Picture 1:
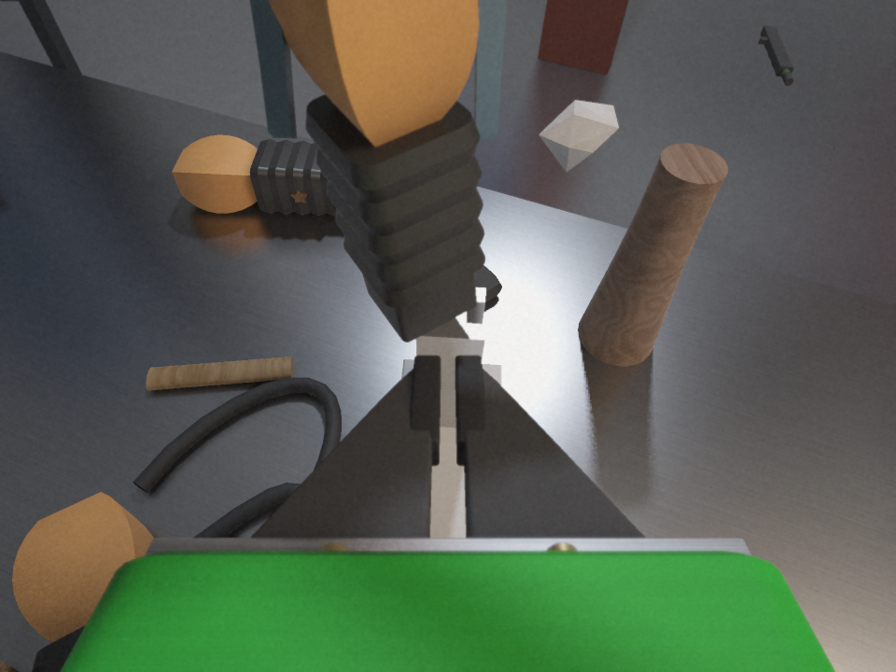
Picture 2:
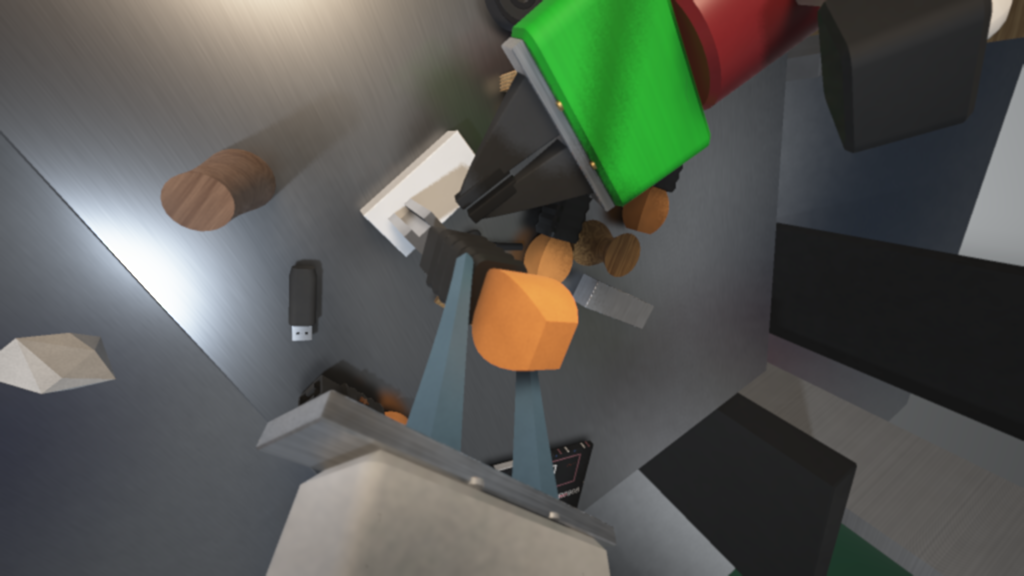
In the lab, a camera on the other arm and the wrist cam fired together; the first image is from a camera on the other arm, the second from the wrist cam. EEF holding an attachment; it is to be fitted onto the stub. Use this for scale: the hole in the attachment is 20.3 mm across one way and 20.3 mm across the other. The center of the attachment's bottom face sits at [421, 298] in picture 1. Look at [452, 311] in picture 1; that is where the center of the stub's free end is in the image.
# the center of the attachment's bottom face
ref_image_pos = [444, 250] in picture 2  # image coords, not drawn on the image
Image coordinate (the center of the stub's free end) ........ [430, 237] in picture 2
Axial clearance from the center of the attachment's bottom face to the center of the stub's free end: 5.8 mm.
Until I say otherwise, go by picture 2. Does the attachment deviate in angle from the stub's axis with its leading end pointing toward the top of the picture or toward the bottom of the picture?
Up
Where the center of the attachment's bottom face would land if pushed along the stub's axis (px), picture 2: [441, 247]
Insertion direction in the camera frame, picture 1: [-0.04, 0.60, 0.80]
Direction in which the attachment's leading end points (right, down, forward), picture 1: [0.09, 0.60, 0.80]
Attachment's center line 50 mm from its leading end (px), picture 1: [393, 146]

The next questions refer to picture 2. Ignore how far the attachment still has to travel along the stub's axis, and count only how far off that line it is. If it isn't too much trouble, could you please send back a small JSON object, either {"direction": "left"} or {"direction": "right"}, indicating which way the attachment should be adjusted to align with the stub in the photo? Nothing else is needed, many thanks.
{"direction": "left"}

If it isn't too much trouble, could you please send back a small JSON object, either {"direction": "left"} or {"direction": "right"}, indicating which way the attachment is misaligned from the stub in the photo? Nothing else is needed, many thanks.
{"direction": "right"}

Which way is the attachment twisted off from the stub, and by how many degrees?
Counterclockwise, 34°

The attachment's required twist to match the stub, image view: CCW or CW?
CW

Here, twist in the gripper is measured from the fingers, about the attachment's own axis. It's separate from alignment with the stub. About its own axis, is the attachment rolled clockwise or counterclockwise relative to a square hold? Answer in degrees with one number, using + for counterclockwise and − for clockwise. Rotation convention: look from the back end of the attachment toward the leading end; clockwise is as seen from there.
30
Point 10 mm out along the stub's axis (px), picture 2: [435, 241]
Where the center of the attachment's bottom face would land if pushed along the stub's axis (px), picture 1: [421, 310]

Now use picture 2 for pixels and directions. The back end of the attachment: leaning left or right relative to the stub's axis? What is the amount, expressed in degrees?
Right, 4°

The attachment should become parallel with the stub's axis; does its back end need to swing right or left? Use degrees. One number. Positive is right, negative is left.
-4
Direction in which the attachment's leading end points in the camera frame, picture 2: [-0.51, -0.41, 0.76]

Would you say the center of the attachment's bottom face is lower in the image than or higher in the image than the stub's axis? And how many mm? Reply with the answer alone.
Lower, 7 mm
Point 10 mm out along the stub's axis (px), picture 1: [453, 288]
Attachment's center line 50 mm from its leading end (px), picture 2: [486, 287]

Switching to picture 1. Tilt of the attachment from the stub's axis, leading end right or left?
Right

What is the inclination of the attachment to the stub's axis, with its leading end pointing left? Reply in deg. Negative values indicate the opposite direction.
-7
